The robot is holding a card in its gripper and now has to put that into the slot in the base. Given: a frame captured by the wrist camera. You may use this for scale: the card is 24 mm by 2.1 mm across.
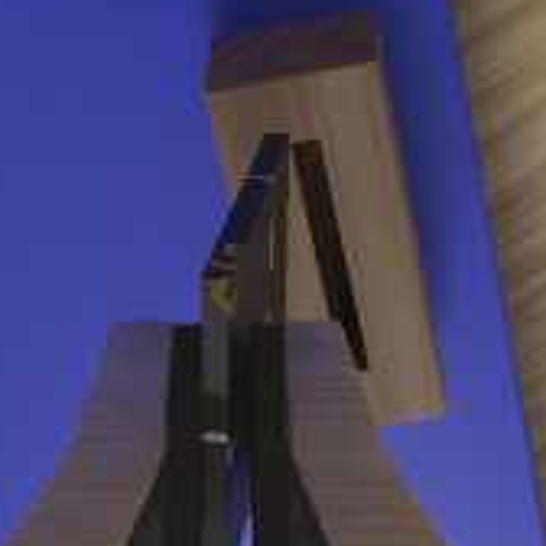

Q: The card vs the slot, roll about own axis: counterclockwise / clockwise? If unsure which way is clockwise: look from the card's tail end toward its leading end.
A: clockwise
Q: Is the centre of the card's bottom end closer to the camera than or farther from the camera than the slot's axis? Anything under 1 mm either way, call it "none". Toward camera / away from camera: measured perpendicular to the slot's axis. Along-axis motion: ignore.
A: closer
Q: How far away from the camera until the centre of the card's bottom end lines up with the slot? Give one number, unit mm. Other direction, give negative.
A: 4
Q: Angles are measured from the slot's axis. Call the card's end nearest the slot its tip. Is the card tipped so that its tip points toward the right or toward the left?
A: Its tip points toward the right.
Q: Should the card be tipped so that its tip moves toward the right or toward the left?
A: Its tip should move toward the left.
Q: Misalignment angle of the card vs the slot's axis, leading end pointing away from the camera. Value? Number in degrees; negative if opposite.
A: 5
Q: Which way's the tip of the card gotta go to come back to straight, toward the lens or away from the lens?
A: Toward
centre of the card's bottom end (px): (275, 261)
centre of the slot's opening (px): (331, 259)
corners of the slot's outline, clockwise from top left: (289, 143), (319, 137), (370, 370), (342, 374)
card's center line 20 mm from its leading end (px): (241, 361)
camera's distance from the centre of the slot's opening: 14.9 cm
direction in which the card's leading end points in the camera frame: [0.16, -0.28, 0.95]
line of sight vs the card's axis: 24°
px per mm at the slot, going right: 10.7
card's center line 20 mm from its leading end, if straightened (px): (270, 382)
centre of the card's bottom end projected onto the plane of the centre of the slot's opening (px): (277, 224)
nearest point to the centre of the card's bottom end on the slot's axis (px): (332, 298)
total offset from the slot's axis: 6 mm
